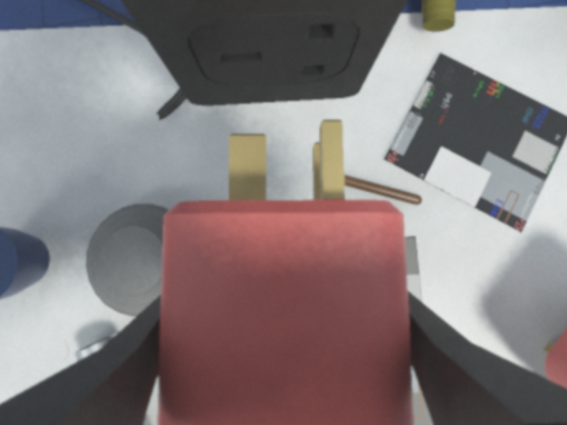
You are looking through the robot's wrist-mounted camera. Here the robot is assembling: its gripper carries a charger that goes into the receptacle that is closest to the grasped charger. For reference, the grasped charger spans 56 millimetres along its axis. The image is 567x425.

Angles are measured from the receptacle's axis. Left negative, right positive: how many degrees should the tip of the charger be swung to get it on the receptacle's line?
-3°

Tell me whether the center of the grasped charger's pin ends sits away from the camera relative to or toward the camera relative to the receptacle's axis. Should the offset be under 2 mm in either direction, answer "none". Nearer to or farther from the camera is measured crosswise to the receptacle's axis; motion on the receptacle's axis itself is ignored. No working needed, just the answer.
none

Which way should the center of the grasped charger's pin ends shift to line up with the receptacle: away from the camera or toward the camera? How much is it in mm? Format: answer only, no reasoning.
toward, 1.2 mm
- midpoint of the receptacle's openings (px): [274, 56]
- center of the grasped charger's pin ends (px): [282, 134]
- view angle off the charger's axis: 78°
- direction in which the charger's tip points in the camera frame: [0.00, -0.99, 0.16]
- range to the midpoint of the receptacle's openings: 10.9 cm

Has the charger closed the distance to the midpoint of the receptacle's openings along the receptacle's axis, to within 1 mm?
no
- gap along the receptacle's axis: 17.8 mm
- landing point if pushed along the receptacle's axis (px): [277, 58]
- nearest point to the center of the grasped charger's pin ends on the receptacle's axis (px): [278, 133]
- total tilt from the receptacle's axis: 3°
